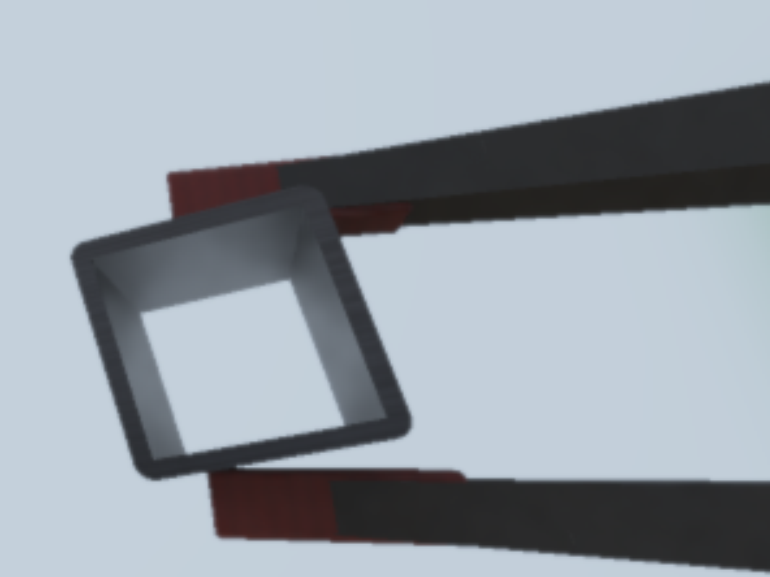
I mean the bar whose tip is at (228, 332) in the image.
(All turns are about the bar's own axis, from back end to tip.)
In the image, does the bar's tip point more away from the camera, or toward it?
toward
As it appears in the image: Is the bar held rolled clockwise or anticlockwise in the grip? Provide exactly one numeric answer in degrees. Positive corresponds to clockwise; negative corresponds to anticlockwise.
-10
